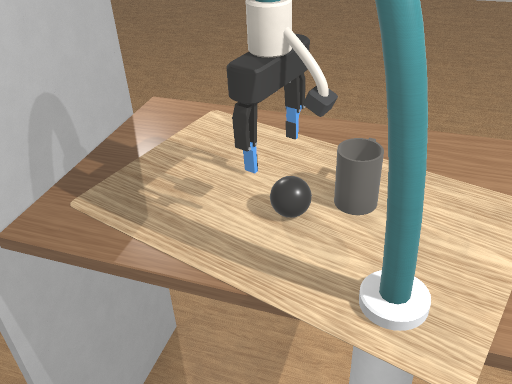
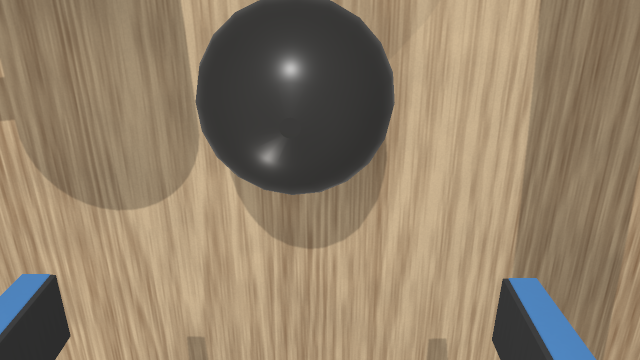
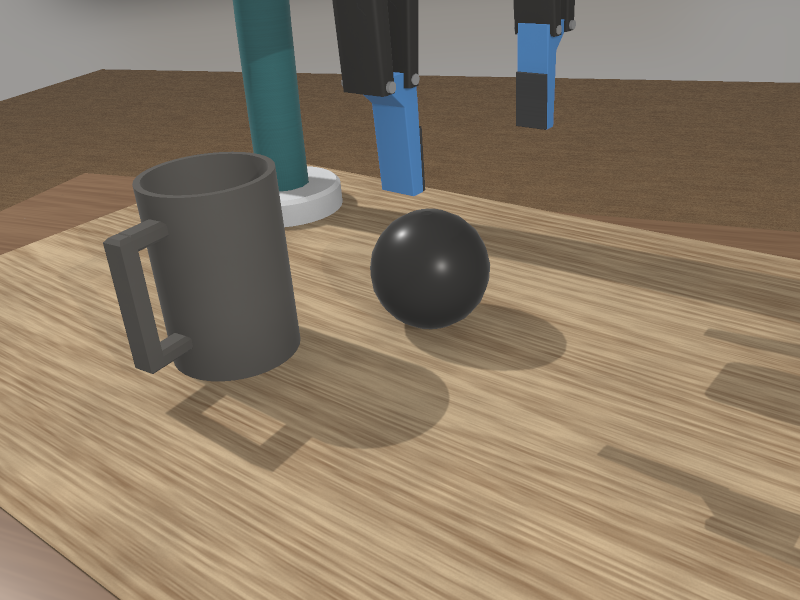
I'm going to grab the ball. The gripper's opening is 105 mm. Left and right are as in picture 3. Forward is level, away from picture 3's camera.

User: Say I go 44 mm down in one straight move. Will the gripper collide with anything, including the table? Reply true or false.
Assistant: false
